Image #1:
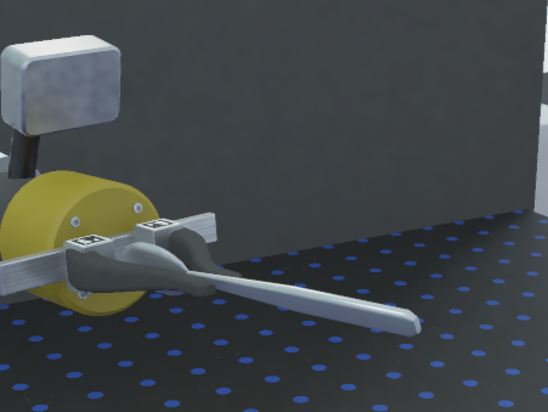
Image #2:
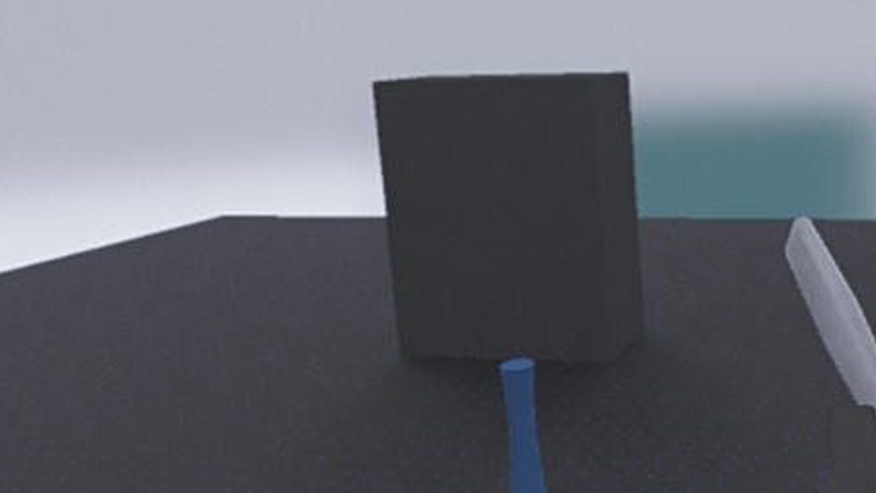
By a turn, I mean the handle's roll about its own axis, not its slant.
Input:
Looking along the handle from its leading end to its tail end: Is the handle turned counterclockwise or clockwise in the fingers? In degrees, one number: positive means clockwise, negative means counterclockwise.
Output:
-19
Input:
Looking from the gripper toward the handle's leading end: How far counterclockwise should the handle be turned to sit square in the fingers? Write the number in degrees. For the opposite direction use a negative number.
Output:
19
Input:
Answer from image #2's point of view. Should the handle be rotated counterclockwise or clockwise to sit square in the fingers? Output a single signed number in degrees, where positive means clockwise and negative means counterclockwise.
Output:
-19
